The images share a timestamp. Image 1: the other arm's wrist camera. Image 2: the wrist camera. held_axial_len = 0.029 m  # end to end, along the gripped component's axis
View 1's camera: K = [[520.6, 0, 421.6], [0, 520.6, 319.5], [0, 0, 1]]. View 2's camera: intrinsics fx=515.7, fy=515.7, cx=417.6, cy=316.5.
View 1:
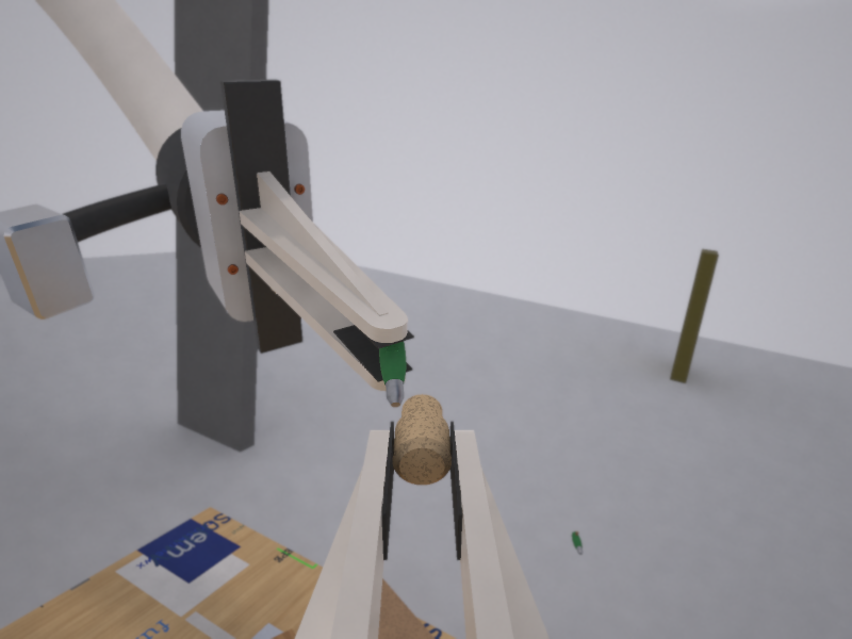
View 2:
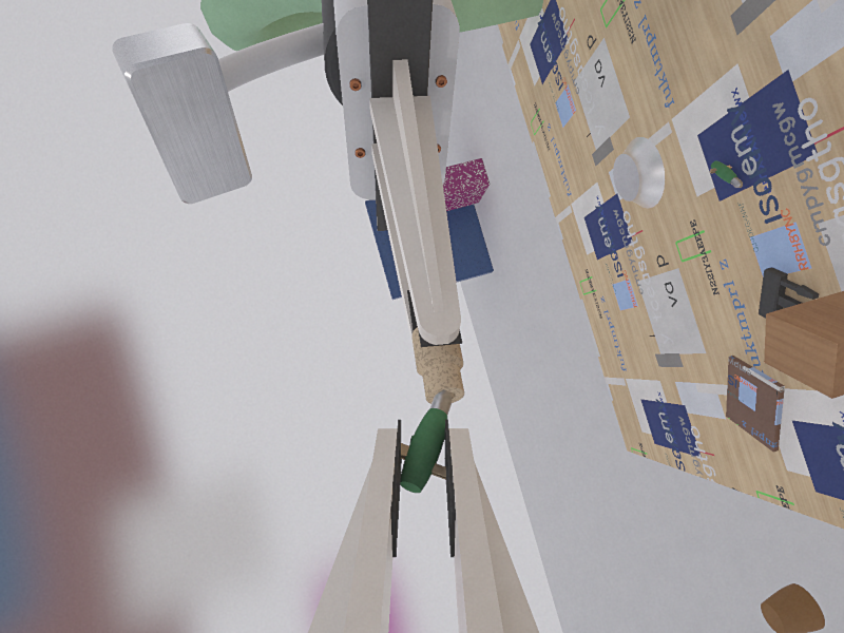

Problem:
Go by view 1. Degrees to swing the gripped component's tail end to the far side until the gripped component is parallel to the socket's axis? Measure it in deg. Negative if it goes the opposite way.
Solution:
27
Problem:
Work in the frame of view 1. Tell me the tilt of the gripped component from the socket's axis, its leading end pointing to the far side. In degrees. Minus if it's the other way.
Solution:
27
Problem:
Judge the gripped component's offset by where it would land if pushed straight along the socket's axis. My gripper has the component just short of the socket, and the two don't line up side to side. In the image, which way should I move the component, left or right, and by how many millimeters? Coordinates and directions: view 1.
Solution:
Right, 8 mm
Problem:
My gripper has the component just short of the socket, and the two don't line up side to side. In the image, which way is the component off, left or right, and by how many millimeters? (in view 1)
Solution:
Left, 8 mm
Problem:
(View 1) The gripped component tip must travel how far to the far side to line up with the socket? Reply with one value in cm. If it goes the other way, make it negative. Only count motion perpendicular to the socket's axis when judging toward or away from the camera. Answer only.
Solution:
0.0
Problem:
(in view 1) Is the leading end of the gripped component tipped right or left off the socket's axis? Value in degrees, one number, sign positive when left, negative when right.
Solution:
-6
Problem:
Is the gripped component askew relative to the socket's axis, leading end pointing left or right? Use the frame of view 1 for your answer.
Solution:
Right
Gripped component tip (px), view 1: [395, 404]
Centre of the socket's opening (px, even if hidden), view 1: [422, 411]
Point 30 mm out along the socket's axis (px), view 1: [422, 362]
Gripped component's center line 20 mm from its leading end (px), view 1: [392, 349]
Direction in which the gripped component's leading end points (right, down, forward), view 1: [0.09, 0.77, -0.64]
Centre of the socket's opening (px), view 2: [445, 396]
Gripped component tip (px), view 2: [445, 392]
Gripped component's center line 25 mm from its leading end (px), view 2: [416, 472]
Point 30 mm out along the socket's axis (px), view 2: [463, 499]
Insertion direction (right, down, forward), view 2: [-0.13, -0.82, 0.55]
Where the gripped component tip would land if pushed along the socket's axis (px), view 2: [444, 385]
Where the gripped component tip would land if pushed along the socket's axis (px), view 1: [395, 409]
